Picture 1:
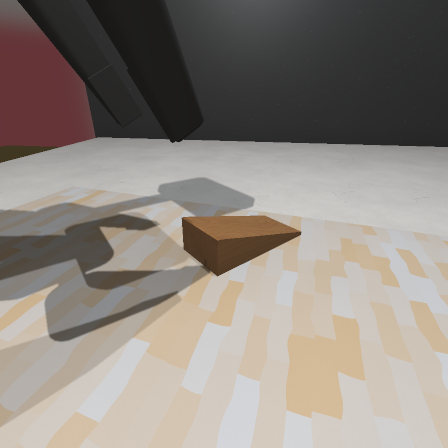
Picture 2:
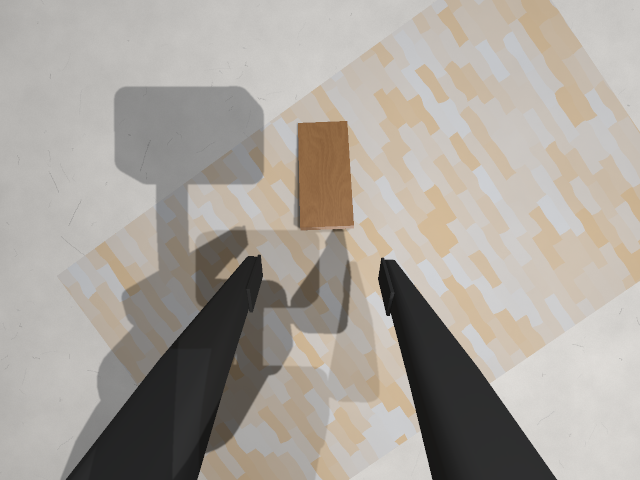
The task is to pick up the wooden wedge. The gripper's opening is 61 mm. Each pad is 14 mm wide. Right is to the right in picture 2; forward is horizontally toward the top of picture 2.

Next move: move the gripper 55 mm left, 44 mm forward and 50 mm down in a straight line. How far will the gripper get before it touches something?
All the way
